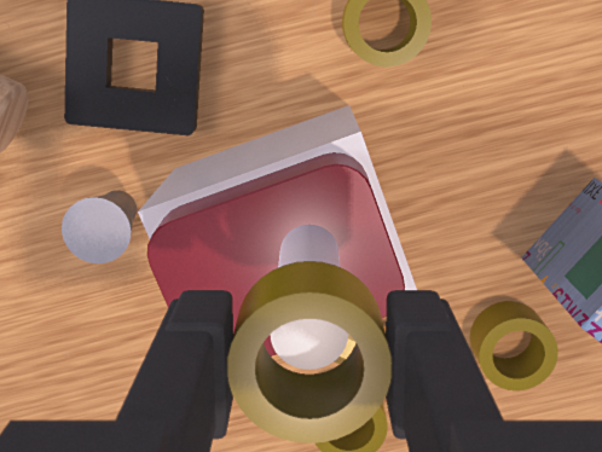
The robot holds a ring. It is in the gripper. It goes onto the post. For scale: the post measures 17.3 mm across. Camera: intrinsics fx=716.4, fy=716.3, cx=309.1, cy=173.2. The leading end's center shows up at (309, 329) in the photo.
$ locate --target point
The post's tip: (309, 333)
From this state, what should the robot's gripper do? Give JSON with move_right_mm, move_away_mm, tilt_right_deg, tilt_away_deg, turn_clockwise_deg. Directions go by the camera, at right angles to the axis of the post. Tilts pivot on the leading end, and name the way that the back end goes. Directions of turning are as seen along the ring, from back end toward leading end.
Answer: {"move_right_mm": 0.0, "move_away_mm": 1.7, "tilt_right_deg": 0, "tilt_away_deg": 0, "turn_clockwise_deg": 0}
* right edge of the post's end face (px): (348, 333)
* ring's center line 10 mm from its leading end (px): (309, 350)
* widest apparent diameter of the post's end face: 78 px
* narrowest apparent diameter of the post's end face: 72 px
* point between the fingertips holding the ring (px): (309, 343)
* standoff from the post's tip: 1.5 mm
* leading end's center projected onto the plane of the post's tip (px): (309, 326)
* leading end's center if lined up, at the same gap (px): (309, 336)
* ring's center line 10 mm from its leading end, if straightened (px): (309, 350)
